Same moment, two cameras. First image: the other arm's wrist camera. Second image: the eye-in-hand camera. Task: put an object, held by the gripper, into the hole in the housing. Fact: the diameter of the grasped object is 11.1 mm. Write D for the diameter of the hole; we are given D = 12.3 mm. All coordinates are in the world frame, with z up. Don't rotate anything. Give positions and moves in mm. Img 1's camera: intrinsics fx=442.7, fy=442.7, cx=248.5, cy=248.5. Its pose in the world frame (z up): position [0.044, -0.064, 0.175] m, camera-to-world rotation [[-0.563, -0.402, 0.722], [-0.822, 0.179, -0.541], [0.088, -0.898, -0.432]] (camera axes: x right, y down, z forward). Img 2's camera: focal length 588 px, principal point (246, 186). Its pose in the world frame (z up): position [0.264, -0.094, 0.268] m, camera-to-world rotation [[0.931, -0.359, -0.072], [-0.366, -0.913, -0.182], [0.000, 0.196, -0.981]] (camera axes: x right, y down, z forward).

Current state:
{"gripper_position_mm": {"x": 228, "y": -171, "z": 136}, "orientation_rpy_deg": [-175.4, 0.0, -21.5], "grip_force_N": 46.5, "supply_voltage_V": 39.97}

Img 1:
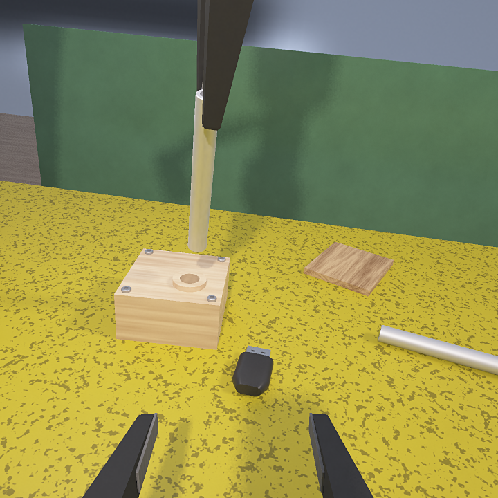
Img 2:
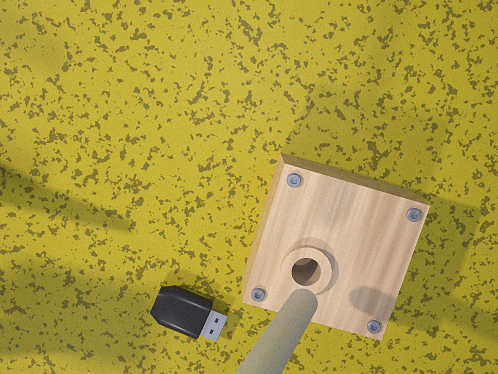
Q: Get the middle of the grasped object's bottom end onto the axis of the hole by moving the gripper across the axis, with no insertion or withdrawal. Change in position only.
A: {"x": 4, "y": 2, "z": 0}
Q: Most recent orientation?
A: [-175.4, 0.0, -21.5]
